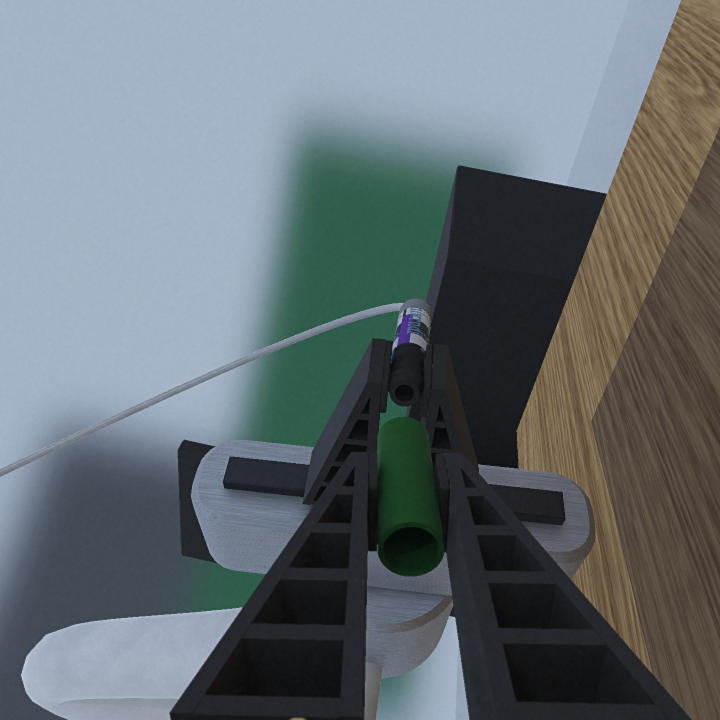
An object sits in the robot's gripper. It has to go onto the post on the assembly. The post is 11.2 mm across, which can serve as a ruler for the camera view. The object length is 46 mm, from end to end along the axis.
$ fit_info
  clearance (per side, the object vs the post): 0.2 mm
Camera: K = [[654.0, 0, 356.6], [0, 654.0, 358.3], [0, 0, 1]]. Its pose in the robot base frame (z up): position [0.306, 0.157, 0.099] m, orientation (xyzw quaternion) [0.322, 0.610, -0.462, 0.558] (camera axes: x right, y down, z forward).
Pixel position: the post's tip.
[404, 393]

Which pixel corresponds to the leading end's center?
[402, 438]

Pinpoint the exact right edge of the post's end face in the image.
[419, 395]

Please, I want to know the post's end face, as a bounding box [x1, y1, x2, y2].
[389, 379, 419, 406]

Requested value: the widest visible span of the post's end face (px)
30 px

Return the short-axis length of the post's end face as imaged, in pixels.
27 px

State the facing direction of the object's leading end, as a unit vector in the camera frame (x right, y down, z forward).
[0.03, -0.38, 0.92]

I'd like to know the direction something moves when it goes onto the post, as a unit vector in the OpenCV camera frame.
[0.12, -0.37, 0.92]

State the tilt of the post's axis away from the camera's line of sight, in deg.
25°

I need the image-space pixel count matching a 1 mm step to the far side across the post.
3.1

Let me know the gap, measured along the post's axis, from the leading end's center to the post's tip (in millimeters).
18.5 mm

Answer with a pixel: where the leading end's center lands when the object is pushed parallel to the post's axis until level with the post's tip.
[406, 409]

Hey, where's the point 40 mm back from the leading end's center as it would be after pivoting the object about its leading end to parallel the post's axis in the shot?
[391, 527]

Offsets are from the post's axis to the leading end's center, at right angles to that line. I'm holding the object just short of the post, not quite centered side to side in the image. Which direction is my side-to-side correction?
Leftward.

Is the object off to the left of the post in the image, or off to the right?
It's off to the right.

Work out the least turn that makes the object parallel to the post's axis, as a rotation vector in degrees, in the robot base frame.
[6, 0, 0]

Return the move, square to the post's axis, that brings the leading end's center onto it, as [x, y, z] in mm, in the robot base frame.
[-4.9, 0.0, 1.7]

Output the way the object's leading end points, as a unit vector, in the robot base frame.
[0.00, -1.00, 0.10]

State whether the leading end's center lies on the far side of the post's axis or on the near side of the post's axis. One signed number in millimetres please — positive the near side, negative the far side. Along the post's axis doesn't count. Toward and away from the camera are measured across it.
-5.1

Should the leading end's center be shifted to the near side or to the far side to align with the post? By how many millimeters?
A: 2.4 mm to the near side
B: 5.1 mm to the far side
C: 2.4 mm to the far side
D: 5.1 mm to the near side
D
